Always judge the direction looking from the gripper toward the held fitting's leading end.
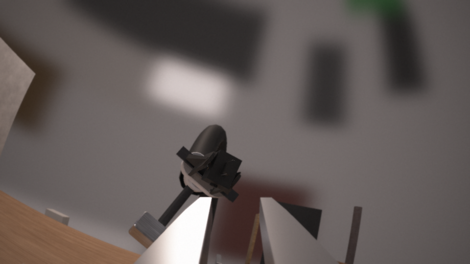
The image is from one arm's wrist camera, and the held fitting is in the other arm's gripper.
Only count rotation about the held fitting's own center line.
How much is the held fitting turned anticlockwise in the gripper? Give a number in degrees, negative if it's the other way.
-13
